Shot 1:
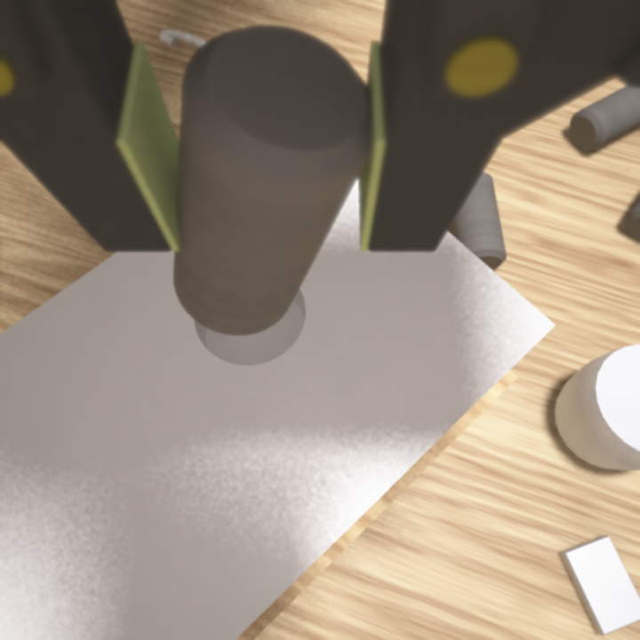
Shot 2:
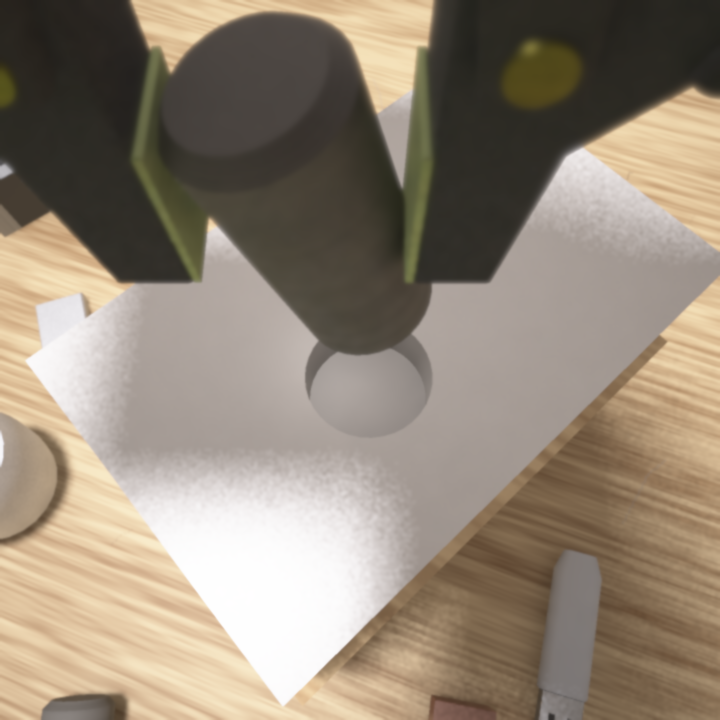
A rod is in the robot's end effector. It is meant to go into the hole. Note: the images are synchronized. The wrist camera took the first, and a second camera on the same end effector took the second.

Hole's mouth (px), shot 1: [249, 311]
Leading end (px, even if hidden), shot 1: [234, 284]
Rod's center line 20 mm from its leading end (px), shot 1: [253, 214]
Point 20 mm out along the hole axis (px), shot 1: [234, 264]
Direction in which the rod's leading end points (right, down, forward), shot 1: [-0.26, 0.38, 0.89]
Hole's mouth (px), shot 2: [368, 375]
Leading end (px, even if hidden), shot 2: [368, 298]
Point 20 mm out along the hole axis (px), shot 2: [370, 325]
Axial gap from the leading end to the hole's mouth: 20.5 mm
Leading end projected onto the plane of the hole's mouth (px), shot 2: [367, 353]
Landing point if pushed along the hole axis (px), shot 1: [250, 331]
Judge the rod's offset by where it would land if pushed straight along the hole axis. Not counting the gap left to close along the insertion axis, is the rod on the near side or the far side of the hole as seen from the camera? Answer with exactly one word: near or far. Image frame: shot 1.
near
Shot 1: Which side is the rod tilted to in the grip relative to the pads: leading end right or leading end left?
Left
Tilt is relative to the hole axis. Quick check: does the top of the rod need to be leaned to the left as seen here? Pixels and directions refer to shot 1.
Yes.
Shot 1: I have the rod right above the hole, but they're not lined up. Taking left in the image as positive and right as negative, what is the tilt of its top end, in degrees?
-15°
